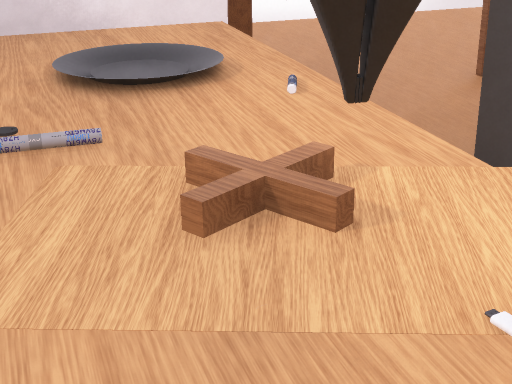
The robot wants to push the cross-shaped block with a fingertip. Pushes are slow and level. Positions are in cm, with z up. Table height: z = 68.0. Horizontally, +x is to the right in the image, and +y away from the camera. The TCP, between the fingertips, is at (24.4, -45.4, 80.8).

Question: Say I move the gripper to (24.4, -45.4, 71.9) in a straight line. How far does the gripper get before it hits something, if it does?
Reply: All the way
